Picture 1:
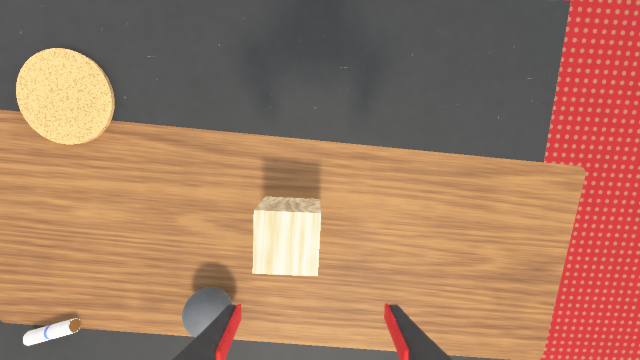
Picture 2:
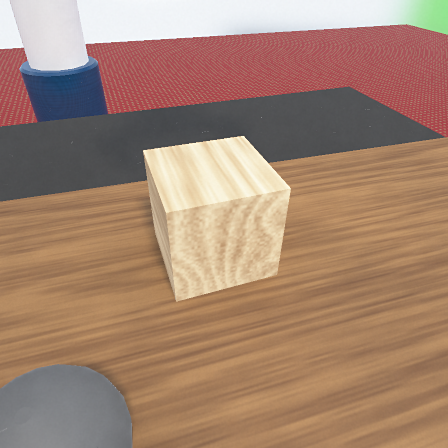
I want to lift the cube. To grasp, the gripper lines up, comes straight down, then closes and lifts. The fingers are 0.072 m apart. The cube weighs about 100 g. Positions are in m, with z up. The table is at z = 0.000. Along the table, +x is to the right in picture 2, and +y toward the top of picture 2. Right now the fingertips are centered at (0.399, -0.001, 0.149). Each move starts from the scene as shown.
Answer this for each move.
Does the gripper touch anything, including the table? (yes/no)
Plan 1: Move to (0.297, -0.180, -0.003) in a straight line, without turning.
yes
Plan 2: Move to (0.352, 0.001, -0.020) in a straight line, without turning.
yes
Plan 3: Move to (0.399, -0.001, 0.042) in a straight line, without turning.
yes
